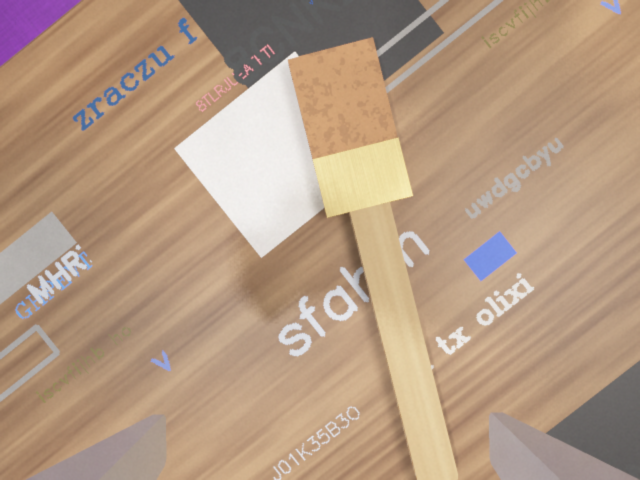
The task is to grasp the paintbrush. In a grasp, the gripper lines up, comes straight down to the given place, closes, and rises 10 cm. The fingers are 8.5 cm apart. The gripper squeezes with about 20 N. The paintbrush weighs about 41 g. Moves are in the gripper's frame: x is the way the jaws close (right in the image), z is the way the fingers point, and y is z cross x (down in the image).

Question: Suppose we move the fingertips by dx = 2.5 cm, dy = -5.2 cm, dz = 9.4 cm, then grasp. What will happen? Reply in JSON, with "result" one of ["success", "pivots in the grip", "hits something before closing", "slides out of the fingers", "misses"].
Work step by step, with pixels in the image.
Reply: Open fingertips: (285, 235) and (482, 233)
Their height above the table: 1.6 cm
Way in: clear.
Between the pads: nothing. They close 0.4 cm short of it.
Answer: {"result": "misses"}
